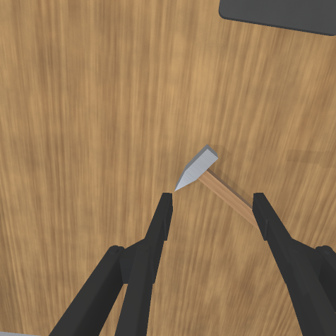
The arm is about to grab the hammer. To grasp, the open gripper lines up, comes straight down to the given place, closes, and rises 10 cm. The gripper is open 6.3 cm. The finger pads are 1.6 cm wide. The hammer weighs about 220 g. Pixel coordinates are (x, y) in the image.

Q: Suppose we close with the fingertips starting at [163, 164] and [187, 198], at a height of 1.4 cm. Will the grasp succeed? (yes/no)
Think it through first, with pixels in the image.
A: Way in: clear.
The fingers overlap it by 0.7 cm from their tips.
Width at the pads: 0.9 cm
Once gripped, the pads press on it about 15° from head-on.
Weight: about 220 g
Center of mass: [203, 171], 4.0 cm horizontally from the middle of where it's gripped
The pads can hold that.
Answer: yes
